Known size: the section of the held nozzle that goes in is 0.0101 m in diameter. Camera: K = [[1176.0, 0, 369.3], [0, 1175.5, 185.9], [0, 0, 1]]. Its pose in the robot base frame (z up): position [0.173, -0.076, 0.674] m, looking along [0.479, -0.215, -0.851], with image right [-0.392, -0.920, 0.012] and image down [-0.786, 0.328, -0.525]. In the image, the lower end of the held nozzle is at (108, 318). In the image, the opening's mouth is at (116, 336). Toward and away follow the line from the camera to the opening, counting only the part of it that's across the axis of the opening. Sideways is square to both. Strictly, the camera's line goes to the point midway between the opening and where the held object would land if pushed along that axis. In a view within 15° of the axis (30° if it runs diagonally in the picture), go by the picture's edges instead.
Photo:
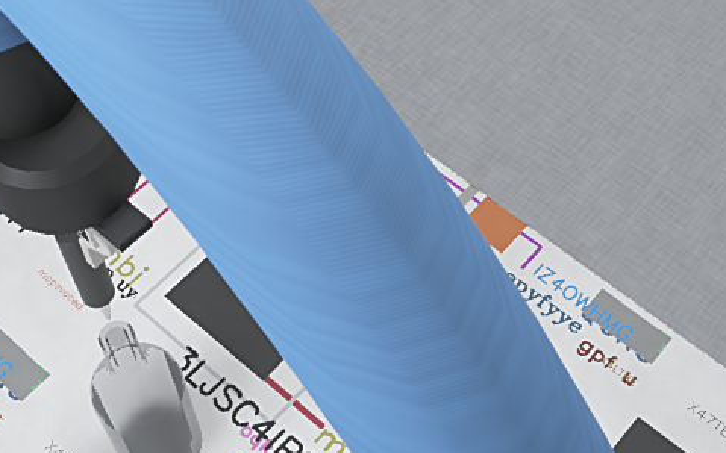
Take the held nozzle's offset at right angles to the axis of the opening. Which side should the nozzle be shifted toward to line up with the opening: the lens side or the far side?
the lens side

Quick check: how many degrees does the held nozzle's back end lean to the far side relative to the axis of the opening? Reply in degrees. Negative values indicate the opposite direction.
0
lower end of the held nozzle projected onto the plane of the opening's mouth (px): (111, 325)

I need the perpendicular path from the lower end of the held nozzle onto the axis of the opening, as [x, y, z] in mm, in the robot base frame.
[-6.6, -0.4, 0.0]
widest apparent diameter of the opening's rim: 23 px
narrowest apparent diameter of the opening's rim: 20 px
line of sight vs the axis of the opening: 27°
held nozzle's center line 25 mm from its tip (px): (99, 294)

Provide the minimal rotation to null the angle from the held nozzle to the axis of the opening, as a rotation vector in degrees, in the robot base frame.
[0, 0, 0]
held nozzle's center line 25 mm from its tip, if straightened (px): (99, 295)
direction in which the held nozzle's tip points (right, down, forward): [-0.01, 0.53, 0.85]

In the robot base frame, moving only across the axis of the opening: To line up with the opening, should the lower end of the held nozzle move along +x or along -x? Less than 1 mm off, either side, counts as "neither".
-x
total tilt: 0°
